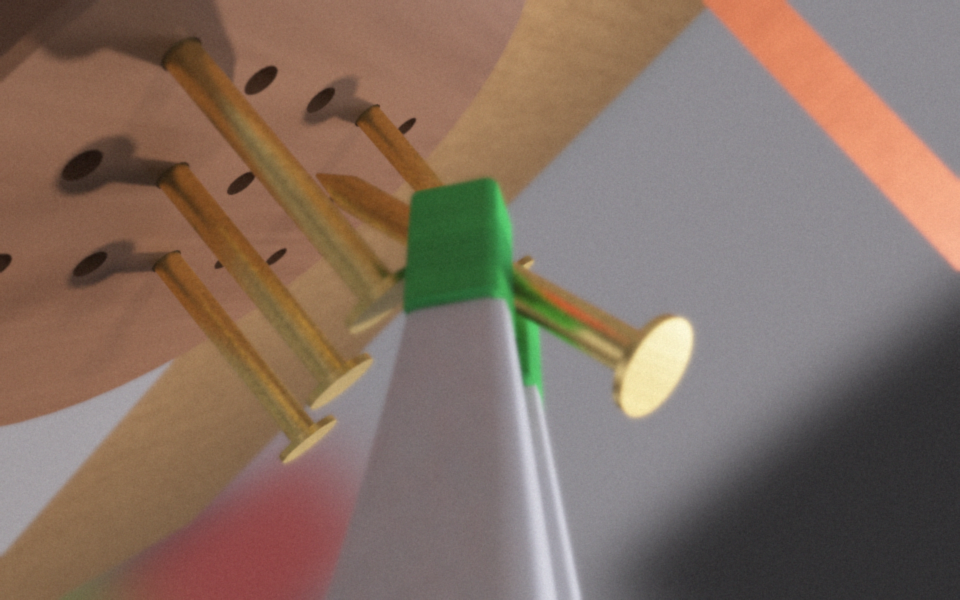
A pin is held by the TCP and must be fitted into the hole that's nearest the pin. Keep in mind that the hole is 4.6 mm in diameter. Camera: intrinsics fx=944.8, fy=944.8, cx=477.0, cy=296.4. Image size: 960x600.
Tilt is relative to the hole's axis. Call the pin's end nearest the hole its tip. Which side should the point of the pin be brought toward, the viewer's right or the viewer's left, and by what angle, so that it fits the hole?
The viewer's right, 14°
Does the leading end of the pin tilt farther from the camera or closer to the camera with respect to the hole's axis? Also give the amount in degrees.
32 degrees farther
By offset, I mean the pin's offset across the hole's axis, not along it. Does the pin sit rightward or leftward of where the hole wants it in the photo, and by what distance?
Leftward, 2.0 mm
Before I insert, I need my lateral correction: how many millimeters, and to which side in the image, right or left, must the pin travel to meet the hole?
2.0 mm, right
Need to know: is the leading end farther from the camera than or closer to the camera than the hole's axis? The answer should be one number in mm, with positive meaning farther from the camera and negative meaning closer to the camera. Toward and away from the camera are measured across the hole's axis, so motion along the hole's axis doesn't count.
+2.0
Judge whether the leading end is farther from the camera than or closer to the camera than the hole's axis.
farther
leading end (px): (317, 175)
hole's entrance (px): (261, 80)
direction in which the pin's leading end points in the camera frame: [-0.68, -0.40, 0.62]
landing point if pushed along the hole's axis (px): (252, 97)
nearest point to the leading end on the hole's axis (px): (327, 159)
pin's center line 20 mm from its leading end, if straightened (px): (429, 308)
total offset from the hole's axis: 2.8 mm
